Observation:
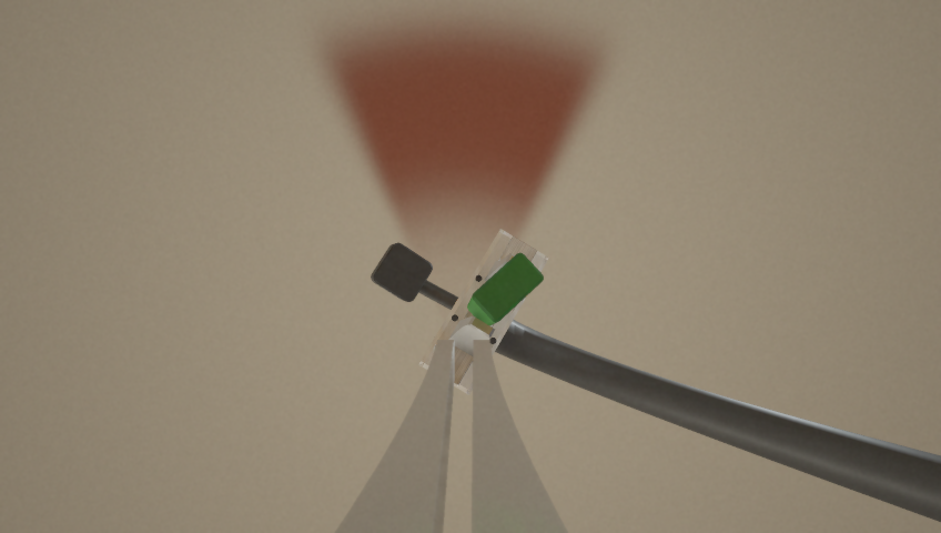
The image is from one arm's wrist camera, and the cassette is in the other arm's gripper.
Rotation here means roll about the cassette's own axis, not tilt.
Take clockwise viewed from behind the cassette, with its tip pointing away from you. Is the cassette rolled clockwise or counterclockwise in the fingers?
counterclockwise
